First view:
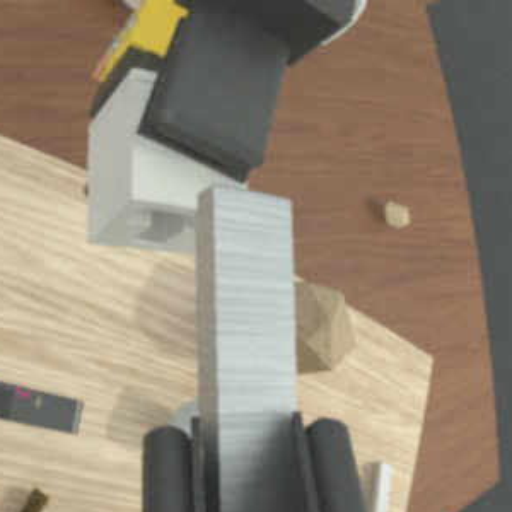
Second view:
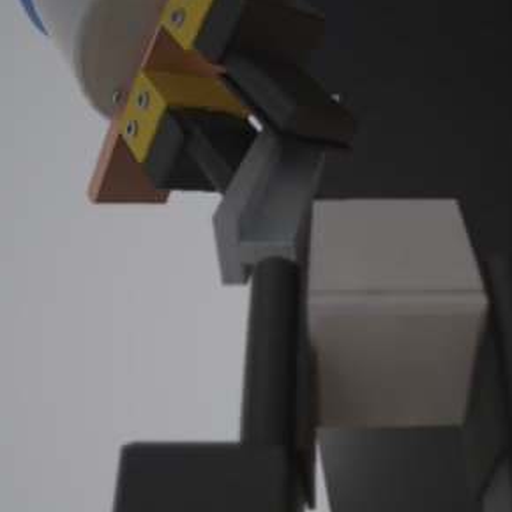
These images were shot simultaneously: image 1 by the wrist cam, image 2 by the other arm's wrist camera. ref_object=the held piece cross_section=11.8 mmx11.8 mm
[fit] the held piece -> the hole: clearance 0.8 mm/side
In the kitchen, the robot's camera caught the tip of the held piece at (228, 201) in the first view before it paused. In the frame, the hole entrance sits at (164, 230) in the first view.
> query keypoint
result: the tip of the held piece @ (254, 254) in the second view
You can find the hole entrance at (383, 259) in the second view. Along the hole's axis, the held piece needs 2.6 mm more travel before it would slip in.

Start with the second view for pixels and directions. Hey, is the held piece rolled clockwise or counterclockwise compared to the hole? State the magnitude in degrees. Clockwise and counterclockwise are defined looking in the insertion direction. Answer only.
1° clockwise
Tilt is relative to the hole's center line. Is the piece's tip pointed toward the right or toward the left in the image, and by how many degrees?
Toward the left, 6°
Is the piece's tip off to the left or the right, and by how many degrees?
The left, 6°
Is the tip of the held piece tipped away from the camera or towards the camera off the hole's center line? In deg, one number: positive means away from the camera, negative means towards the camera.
-2
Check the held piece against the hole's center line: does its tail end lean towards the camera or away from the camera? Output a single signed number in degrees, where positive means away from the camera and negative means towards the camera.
+2
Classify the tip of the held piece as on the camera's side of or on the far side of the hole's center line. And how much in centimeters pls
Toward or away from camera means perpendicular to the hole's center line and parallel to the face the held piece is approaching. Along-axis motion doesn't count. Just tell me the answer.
0.2 cm to the far side
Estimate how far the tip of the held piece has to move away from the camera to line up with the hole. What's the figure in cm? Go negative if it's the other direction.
-0.2
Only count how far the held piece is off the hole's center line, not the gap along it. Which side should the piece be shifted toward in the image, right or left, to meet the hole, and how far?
Right, 19 mm
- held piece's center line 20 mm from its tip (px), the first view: (232, 347)
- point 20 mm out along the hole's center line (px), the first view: (168, 351)
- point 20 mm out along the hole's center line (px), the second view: (376, 194)
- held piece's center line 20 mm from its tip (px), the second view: (277, 194)
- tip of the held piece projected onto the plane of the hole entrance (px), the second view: (252, 263)
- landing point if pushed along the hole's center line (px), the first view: (227, 185)
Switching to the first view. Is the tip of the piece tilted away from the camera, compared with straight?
No
